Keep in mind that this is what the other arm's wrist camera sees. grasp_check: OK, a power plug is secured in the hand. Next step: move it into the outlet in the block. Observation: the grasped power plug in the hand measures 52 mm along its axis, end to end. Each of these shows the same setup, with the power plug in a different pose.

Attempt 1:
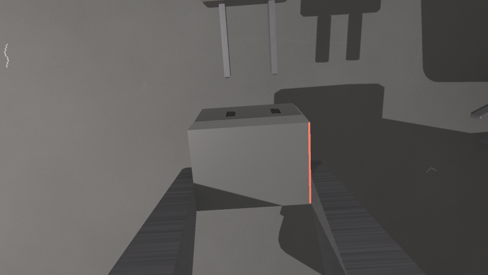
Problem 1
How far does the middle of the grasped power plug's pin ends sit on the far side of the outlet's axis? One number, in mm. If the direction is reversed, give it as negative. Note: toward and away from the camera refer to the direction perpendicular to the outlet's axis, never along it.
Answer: 0.0

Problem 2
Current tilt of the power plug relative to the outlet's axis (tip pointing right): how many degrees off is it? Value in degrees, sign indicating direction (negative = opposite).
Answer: 0.0

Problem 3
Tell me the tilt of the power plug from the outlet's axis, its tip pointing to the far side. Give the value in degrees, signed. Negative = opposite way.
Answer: 0.0
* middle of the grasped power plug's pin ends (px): (250,75)
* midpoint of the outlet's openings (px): (253,112)

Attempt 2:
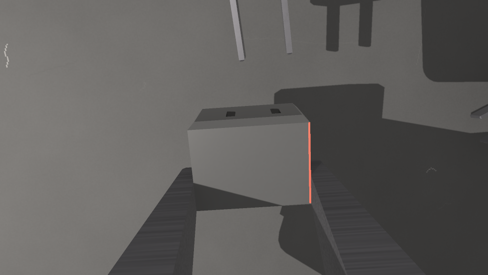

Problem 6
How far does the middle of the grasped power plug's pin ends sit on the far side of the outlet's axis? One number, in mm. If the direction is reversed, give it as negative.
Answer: 0.3

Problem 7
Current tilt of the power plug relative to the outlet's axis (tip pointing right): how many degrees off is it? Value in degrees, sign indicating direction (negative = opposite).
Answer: 4.7

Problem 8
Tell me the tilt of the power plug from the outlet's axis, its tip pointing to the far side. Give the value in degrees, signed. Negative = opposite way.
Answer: 4.9
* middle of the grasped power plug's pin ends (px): (265,56)
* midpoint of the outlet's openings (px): (253,112)

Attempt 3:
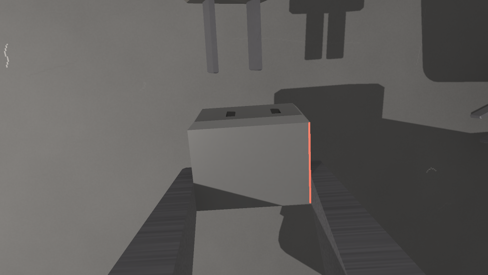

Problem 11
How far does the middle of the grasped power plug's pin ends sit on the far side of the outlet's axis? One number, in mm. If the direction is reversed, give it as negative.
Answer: 1.8

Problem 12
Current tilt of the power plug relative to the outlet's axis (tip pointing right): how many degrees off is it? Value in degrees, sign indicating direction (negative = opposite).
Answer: -1.1

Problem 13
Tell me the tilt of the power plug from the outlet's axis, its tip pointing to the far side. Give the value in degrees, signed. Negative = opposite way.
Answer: -1.9
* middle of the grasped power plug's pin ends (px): (234,71)
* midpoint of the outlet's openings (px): (253,112)
